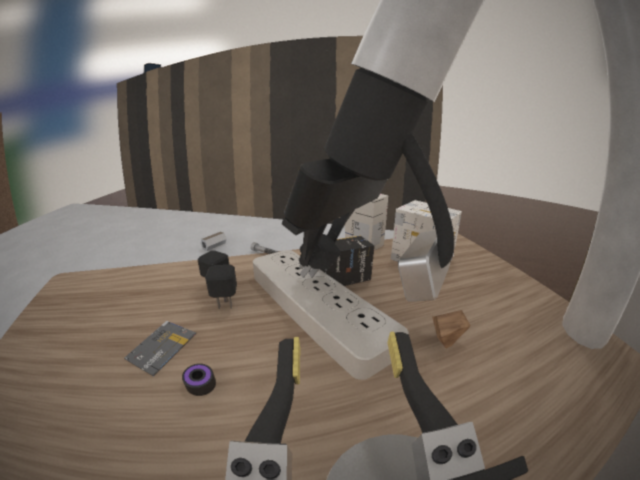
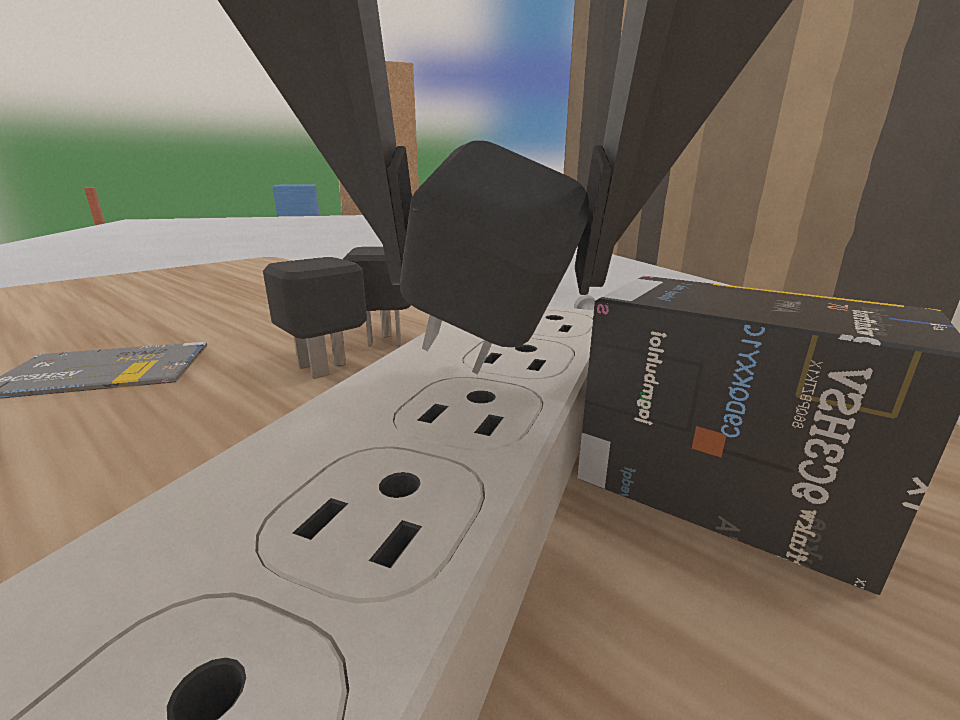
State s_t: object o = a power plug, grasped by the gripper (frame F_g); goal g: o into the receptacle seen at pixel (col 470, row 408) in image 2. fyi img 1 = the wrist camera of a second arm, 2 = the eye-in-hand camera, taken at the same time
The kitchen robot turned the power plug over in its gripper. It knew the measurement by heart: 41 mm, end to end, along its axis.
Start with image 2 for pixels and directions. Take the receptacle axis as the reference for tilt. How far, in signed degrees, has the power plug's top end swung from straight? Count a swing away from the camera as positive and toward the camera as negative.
-32°
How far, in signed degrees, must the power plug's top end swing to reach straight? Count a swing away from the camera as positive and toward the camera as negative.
+32°
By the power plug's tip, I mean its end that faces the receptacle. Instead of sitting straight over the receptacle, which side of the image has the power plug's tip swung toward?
Left
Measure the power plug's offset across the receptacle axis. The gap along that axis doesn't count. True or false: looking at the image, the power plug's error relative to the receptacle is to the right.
False
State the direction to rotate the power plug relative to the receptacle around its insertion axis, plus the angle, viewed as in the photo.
clockwise, 5°
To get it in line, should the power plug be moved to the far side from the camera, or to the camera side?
To the camera side, 17.1 mm.
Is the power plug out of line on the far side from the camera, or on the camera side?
On the far side from the camera, 17.1 mm.
